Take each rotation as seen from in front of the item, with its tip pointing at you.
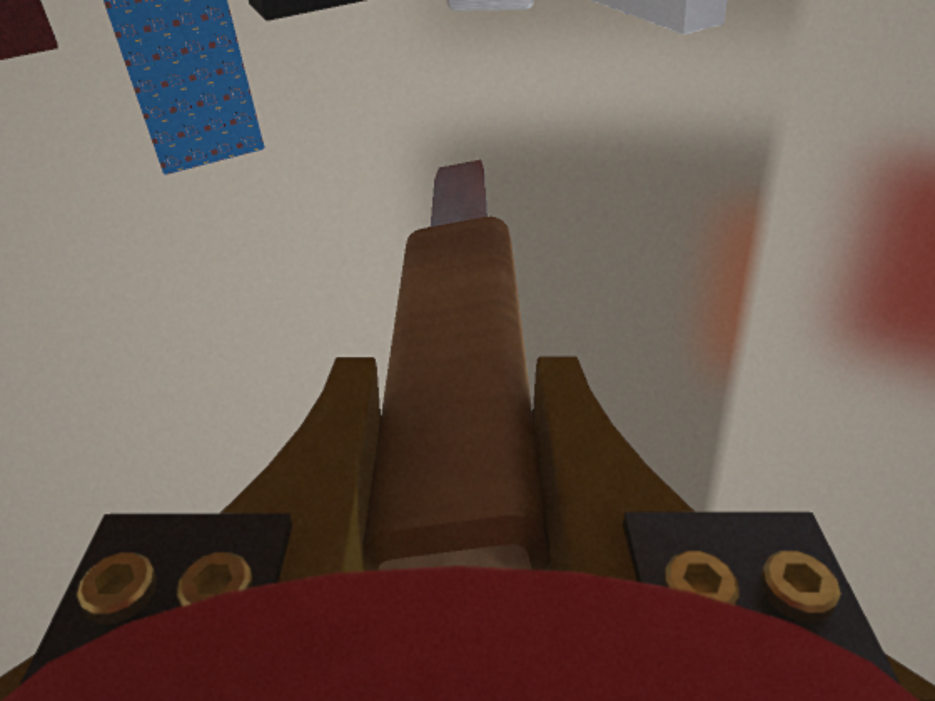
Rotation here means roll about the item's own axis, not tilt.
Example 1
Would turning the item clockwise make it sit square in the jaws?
no

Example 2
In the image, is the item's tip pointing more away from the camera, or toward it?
away

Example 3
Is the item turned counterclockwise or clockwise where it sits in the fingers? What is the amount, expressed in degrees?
clockwise, 11.5°
